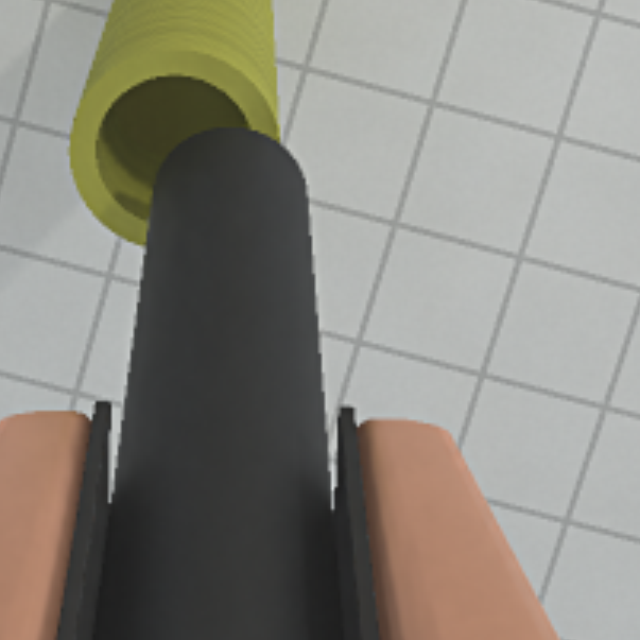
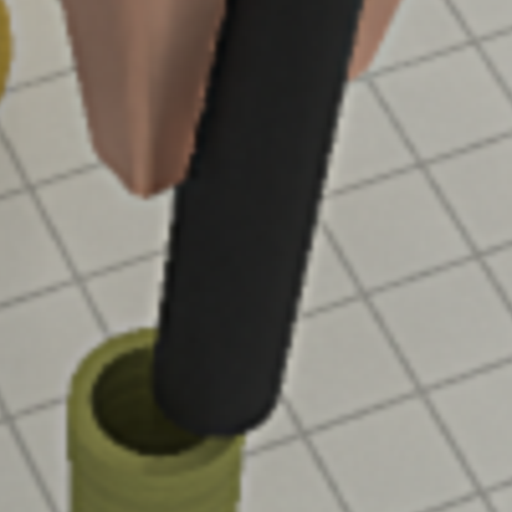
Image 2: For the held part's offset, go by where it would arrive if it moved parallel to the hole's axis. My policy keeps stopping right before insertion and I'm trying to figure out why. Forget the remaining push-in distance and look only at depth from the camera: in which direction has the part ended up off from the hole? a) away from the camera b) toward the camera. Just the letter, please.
a

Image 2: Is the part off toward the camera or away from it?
away

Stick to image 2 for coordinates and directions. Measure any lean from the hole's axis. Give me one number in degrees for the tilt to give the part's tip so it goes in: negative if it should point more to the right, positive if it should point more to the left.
-3°

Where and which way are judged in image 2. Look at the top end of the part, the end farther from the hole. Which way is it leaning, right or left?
Right

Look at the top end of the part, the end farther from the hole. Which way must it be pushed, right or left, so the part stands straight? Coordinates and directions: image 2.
Left

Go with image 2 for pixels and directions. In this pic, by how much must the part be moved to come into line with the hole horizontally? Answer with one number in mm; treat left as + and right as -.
+4.9 mm

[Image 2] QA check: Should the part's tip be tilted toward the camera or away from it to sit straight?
The tip should be tilted 3° toward the camera.

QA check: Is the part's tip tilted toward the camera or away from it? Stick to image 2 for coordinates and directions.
The tip is tilted 3° away from the camera.

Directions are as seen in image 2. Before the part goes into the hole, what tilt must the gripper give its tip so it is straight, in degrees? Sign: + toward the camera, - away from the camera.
+3°
